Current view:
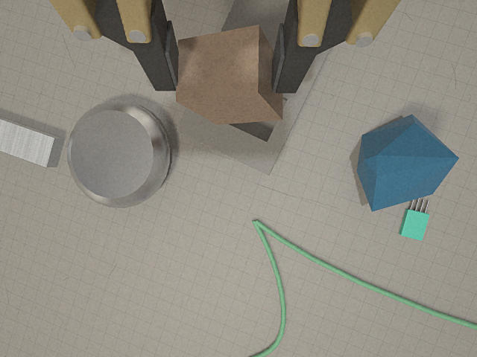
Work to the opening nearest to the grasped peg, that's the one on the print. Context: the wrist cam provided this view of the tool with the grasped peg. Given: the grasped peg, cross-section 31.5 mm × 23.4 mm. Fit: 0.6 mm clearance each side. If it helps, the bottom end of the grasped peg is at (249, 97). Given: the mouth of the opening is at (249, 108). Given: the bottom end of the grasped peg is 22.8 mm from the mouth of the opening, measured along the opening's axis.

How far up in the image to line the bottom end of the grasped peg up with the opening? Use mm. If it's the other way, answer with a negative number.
-1.0
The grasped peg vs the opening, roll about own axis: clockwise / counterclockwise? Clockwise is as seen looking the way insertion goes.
Counterclockwise
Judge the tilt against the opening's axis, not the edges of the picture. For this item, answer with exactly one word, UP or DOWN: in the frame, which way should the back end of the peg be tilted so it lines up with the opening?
DOWN
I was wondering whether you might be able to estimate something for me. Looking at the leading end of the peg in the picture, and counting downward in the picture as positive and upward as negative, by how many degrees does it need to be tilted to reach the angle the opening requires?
-7.2°
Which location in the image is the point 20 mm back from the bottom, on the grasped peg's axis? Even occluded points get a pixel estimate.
(232, 81)
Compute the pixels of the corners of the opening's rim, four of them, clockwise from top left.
(231, 73), (287, 99), (267, 142), (212, 116)
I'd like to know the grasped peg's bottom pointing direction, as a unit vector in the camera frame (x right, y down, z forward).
[0.36, 0.08, 0.93]
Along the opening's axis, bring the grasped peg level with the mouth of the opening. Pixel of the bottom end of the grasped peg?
(253, 106)
